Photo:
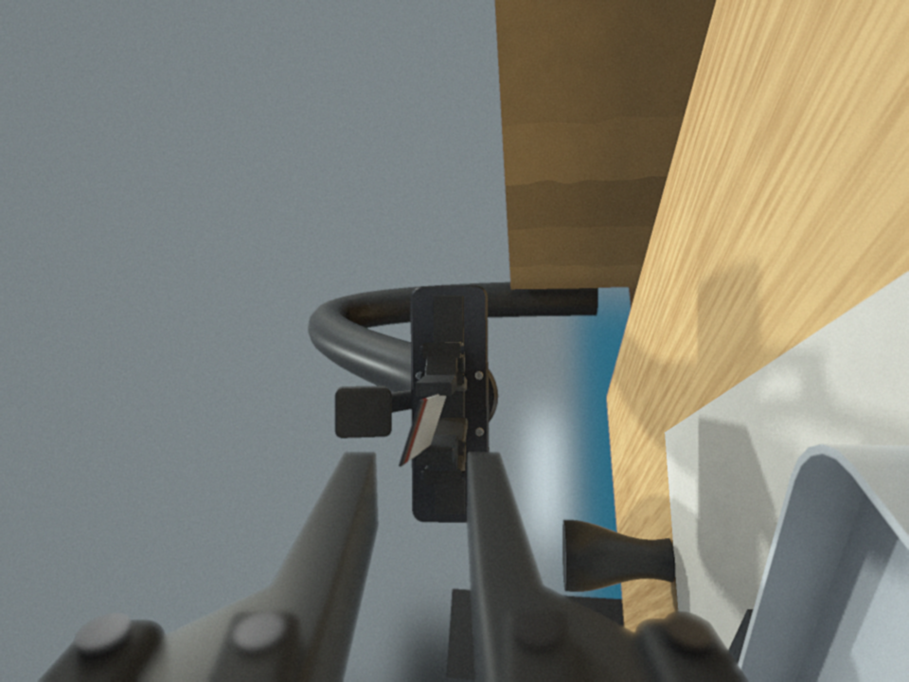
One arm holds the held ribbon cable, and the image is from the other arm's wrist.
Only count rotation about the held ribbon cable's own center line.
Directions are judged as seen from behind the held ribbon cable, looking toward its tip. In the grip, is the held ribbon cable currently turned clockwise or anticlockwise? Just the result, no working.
anticlockwise
